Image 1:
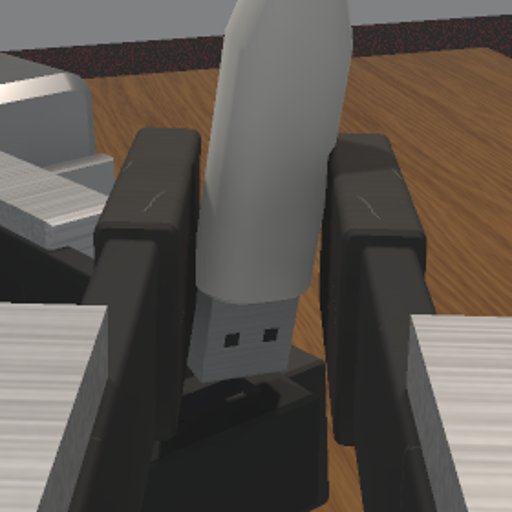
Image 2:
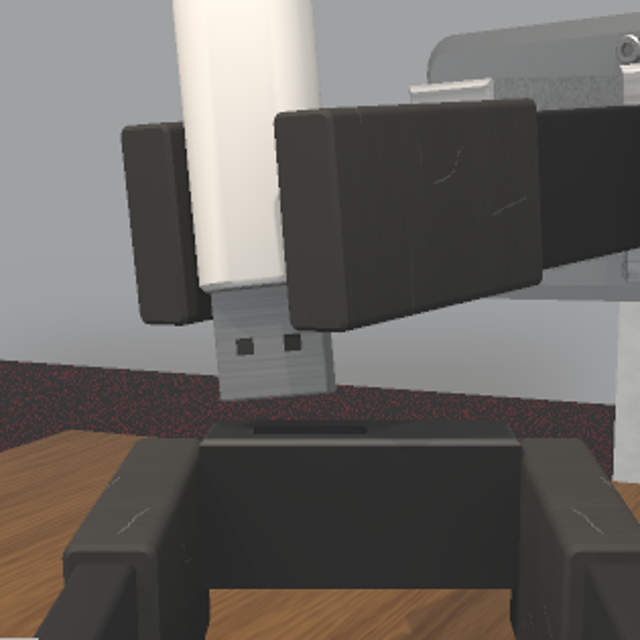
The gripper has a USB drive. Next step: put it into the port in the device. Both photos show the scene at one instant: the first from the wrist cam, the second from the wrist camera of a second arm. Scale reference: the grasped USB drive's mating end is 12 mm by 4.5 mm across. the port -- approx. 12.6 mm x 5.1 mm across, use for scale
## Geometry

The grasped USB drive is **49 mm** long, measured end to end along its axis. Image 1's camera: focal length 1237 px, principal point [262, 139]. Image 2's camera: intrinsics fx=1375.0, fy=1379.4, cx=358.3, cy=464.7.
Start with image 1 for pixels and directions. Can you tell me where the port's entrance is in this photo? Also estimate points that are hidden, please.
[210, 398]
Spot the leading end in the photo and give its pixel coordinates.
[236, 368]
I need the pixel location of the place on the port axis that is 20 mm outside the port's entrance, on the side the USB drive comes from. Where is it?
[208, 250]
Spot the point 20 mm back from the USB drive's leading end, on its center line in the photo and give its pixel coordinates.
[260, 223]
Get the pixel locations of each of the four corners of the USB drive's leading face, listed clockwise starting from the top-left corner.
[185, 364], [270, 352], [287, 371], [200, 384]
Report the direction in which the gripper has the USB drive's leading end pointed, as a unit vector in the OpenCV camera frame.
[-0.14, 0.93, 0.35]
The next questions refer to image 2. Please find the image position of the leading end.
[279, 397]
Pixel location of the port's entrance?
[309, 430]
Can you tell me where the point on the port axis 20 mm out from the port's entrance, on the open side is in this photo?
[308, 243]
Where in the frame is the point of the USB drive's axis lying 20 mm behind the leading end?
[261, 211]
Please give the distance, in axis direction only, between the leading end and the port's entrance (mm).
3
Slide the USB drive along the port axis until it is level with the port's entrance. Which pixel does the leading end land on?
[279, 428]
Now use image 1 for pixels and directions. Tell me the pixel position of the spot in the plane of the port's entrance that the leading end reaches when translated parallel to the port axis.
[236, 392]
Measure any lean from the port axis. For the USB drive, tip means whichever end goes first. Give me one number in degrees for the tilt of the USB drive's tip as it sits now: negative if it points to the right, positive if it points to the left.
+8°
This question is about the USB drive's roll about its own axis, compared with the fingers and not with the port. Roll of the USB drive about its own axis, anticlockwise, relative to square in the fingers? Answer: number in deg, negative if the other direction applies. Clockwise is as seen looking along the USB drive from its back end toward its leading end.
28
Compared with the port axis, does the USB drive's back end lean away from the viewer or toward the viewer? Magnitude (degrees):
2° toward
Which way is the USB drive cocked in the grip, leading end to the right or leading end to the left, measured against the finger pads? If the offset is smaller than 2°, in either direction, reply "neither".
left
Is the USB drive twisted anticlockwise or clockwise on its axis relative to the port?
clockwise
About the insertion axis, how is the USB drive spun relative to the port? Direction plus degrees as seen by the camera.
CW 11°
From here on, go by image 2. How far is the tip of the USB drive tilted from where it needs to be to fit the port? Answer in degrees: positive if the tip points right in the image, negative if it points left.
+5°
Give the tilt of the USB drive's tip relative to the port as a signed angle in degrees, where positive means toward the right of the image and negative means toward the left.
+5°
